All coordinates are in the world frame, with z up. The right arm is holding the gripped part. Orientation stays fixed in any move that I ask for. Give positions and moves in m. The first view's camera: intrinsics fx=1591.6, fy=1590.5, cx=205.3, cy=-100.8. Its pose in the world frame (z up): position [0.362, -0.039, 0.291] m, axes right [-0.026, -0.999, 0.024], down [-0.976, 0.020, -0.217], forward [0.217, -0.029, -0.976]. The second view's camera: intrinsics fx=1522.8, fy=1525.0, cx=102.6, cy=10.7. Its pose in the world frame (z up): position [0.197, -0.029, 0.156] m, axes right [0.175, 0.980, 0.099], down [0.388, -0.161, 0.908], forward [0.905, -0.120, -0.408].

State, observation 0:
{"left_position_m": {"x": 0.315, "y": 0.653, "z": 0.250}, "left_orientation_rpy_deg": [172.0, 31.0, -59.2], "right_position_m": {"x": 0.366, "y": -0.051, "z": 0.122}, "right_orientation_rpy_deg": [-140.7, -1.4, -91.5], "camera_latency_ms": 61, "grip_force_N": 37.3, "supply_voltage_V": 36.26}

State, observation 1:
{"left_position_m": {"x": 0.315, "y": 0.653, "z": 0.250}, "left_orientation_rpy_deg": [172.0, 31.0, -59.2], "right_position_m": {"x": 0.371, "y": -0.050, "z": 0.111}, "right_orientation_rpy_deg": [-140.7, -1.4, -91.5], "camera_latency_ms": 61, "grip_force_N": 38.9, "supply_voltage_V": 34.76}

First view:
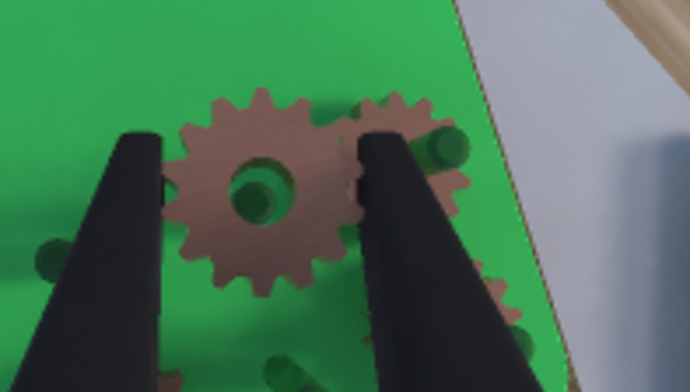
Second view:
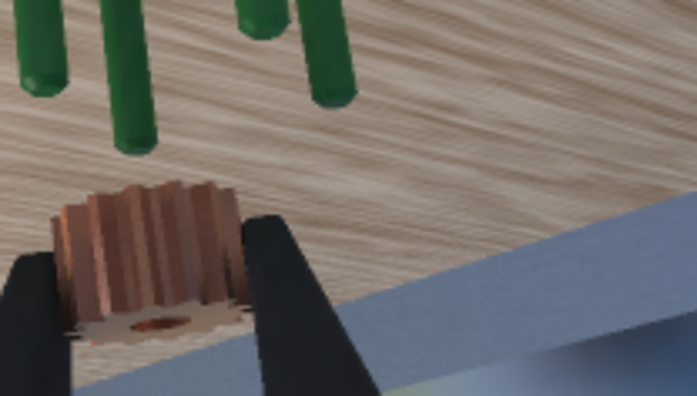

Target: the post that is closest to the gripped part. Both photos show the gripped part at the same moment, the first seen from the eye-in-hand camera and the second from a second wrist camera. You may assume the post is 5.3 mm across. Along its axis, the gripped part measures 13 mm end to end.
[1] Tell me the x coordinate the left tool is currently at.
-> 0.315 m

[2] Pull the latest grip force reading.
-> 38.9 N

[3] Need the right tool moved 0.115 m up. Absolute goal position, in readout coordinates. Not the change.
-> {"x": 0.371, "y": -0.050, "z": 0.226}

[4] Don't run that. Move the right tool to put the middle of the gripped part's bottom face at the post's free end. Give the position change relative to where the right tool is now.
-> {"x": 0.000, "y": 0.000, "z": -0.007}
